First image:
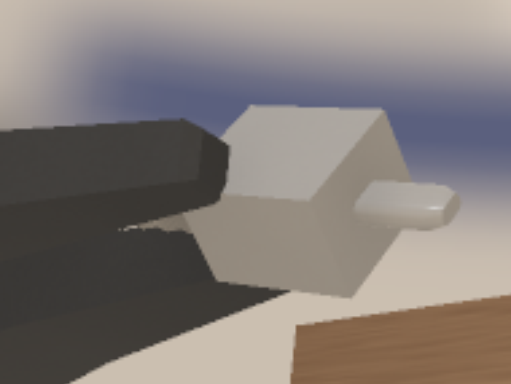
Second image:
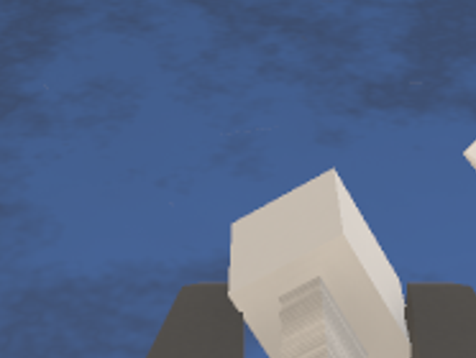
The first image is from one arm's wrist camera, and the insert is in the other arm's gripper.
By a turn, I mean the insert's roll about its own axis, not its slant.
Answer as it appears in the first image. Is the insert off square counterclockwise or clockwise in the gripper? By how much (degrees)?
Clockwise, 30°

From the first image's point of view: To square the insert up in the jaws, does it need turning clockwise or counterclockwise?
Counterclockwise

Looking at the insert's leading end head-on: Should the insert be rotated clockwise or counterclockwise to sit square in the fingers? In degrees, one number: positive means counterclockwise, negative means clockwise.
+30

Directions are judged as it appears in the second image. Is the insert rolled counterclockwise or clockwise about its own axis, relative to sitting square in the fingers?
Counterclockwise
